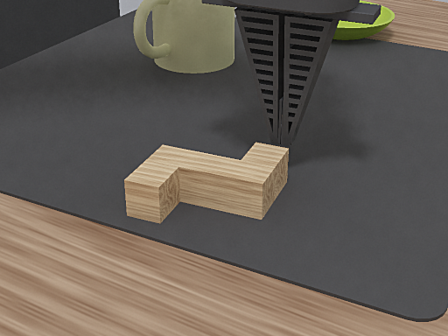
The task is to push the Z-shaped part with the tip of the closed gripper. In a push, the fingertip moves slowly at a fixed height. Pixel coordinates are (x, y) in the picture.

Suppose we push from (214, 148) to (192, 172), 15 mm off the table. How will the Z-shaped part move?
It slides, and turns counterclockwise by about 10° (seen from above).
